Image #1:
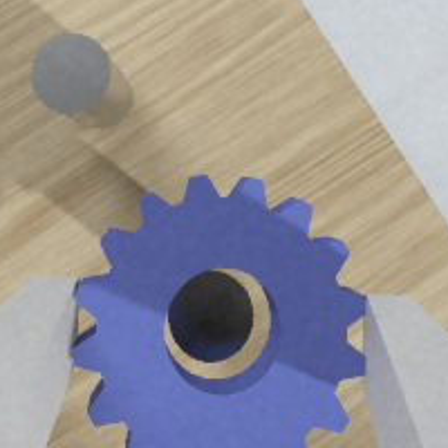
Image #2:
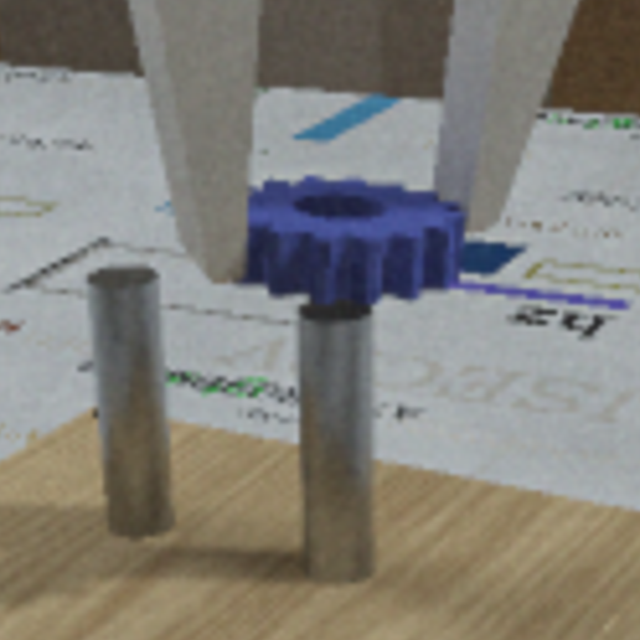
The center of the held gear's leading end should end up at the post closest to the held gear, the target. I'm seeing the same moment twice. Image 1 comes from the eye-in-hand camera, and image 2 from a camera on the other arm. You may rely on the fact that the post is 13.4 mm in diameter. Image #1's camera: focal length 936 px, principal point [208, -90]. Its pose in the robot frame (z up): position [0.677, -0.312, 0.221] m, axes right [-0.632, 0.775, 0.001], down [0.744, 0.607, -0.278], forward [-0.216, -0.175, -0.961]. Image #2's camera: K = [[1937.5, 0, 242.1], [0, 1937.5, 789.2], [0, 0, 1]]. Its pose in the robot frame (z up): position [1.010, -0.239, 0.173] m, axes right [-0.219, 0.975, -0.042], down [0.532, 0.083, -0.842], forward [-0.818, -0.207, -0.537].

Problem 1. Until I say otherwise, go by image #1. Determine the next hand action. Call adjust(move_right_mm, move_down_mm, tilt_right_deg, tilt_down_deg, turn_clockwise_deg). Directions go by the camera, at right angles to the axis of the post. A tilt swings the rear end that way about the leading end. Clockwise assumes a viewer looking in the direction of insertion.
adjust(-0.8, 0.4, -4, 0, 0)
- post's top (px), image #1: [210, 315]
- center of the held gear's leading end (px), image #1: [216, 319]
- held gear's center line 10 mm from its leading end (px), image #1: [222, 330]
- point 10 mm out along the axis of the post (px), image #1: [211, 325]
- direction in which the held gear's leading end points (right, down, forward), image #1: [-0.08, 0.27, 0.96]
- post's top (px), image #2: [334, 309]
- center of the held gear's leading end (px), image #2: [337, 268]
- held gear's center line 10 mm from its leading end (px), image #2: [340, 208]
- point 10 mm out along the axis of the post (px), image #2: [333, 251]
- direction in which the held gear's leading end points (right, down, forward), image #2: [-0.03, 0.86, 0.51]
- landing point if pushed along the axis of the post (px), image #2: [337, 308]
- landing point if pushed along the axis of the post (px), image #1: [215, 312]
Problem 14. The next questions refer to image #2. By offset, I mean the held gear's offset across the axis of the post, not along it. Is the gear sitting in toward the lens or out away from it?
out
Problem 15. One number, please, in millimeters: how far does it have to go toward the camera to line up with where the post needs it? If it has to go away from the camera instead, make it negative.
+0.7 mm
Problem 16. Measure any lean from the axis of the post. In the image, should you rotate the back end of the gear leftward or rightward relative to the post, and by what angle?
Leftward, 4°
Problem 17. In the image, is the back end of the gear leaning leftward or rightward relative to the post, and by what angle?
Rightward, 4°
